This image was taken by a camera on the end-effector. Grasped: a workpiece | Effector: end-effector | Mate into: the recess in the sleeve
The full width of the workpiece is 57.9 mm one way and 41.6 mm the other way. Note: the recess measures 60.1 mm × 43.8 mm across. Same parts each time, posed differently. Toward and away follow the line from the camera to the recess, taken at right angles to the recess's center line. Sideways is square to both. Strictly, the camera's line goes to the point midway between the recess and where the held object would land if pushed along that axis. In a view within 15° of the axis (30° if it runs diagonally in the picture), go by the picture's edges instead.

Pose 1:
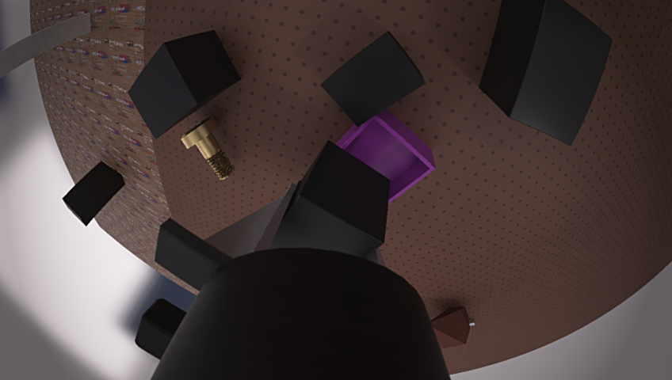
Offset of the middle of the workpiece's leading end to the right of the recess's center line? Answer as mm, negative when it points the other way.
-17.5
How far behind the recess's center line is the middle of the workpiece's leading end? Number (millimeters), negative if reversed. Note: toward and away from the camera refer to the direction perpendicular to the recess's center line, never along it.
13.3
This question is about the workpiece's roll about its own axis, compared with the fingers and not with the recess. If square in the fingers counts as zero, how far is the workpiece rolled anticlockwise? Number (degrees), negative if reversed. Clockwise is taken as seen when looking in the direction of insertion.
0
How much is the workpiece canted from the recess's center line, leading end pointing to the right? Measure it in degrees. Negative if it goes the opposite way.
0
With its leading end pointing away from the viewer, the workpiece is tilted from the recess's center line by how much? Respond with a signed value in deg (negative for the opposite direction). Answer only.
0

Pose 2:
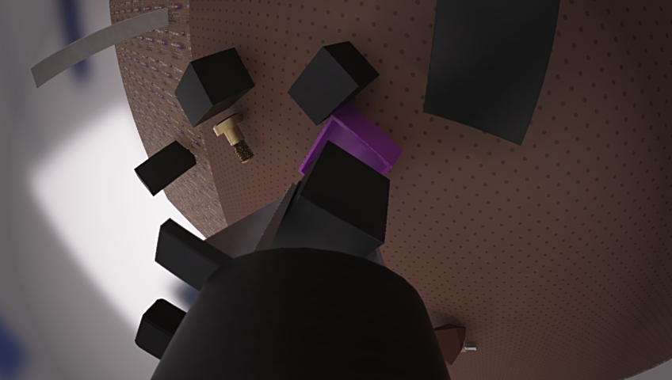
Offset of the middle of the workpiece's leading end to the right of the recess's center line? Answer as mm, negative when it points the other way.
7.5
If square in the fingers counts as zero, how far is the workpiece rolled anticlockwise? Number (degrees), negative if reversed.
0
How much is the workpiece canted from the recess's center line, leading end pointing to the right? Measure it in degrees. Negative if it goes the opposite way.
-14
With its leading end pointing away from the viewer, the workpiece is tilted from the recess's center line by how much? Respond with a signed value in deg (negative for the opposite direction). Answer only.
11

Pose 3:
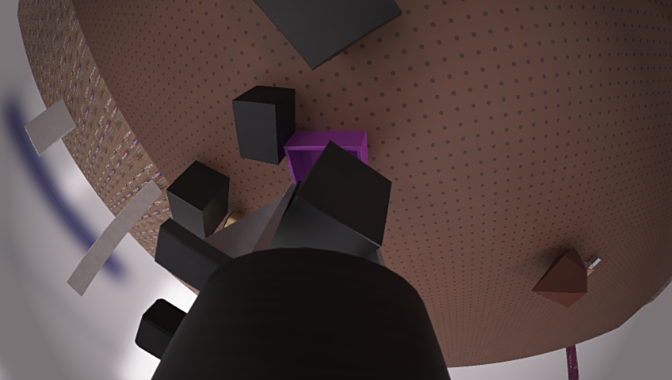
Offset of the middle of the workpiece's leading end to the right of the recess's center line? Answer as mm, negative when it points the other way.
5.3
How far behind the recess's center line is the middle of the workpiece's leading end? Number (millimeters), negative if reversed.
-8.1
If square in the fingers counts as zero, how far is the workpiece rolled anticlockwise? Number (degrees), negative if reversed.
0
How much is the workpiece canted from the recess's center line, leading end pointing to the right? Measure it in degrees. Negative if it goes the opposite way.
1
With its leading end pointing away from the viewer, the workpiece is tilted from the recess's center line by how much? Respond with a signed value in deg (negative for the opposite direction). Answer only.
-1
